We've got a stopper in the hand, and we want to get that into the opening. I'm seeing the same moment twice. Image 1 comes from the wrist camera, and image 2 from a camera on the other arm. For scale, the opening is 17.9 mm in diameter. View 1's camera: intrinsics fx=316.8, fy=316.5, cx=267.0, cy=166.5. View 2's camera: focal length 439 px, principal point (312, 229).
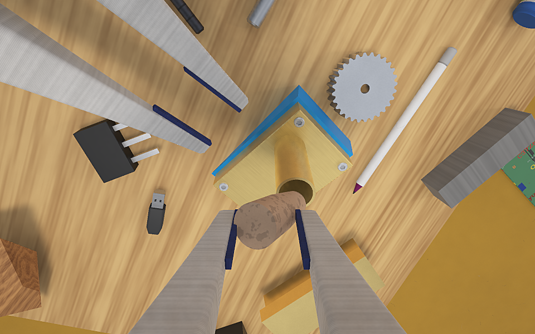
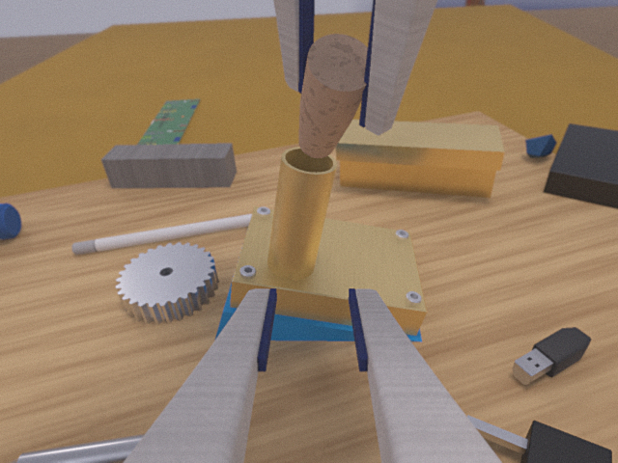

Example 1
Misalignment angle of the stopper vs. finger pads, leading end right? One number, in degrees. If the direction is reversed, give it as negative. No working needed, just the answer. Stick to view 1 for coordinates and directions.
25
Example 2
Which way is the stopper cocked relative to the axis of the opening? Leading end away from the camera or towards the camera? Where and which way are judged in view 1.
away
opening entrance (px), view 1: (295, 194)
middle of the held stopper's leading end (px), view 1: (293, 203)
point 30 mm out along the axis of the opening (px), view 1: (301, 233)
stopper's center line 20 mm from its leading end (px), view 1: (277, 212)
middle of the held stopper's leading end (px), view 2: (317, 141)
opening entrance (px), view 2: (309, 159)
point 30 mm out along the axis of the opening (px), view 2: (323, 78)
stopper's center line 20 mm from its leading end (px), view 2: (327, 109)
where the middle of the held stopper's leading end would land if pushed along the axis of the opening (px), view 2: (313, 161)
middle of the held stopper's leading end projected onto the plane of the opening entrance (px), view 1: (292, 194)
